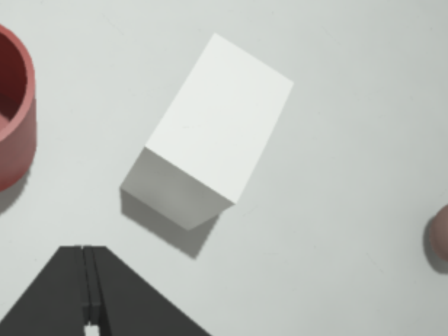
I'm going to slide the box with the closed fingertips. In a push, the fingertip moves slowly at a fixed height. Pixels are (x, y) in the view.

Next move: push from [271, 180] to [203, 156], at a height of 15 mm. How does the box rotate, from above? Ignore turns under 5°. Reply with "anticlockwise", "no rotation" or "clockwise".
no rotation

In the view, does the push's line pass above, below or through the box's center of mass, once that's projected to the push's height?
Through it

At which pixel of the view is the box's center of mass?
[202, 139]

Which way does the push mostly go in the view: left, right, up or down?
left
